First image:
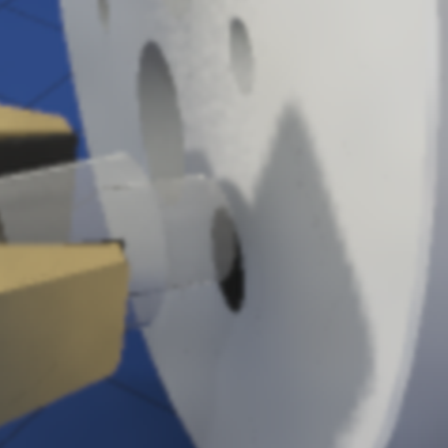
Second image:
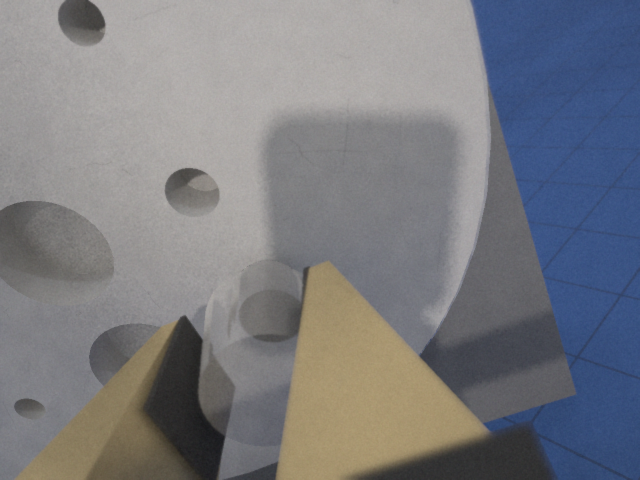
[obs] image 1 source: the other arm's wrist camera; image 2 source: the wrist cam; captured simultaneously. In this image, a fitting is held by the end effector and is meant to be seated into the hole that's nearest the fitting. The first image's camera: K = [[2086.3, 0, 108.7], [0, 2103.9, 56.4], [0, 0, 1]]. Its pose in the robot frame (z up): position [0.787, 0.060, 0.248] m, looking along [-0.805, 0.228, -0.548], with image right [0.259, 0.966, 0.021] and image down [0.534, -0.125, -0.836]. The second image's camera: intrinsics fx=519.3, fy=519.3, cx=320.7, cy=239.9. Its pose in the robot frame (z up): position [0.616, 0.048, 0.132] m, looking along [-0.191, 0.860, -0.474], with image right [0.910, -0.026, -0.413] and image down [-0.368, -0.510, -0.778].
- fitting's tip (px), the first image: (212,228)
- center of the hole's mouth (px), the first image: (227,259)
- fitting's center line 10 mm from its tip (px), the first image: (142,238)
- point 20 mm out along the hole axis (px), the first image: (84,282)
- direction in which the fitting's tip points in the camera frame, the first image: [0.92, -0.10, 0.39]
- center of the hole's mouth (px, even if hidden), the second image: (272,316)
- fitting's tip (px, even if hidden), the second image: (268,290)
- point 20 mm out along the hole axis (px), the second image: (266,386)
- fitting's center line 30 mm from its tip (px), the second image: (268,384)
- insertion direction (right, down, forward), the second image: [-0.03, -0.51, 0.86]
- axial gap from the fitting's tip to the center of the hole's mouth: 3.9 mm
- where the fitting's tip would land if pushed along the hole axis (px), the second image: (269,279)
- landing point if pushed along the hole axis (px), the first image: (240,224)
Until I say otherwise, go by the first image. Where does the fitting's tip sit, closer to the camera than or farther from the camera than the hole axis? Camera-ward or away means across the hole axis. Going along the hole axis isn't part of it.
closer
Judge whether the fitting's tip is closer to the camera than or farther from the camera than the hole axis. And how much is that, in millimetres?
closer, 8.7 mm
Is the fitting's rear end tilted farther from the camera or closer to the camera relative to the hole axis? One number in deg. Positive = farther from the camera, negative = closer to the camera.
-10
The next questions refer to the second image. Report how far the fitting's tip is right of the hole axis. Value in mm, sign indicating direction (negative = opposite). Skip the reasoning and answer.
-1.4
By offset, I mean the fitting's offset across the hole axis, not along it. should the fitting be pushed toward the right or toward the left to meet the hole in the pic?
toward the right
